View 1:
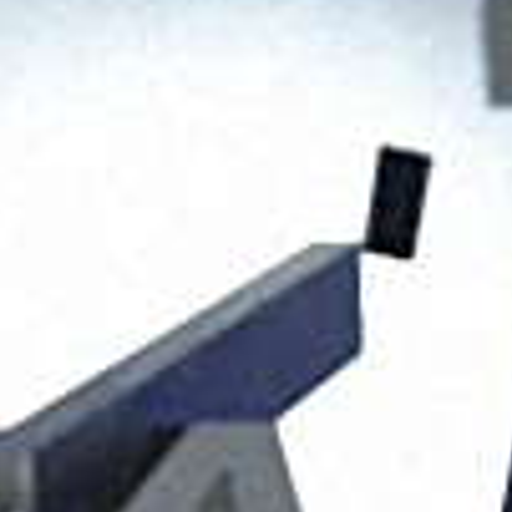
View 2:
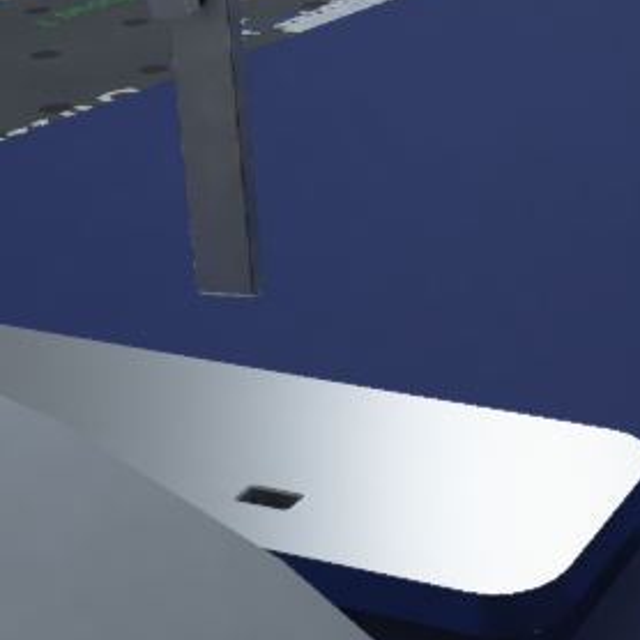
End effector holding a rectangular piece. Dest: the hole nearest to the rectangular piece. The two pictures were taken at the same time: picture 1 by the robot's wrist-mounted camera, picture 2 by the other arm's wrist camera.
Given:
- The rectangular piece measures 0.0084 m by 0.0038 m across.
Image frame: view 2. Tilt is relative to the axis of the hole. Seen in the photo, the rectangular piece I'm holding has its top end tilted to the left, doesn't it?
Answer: No
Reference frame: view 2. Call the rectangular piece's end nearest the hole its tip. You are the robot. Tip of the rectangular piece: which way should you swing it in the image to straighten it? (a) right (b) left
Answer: a
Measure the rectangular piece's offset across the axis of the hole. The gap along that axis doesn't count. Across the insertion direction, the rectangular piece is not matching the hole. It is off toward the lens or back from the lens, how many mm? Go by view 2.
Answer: Toward the lens, 0.7 mm.
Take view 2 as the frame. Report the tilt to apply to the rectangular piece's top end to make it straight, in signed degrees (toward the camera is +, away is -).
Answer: +8°
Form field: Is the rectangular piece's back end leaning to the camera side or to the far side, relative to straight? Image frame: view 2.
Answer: The back end leans 8° to the far side.
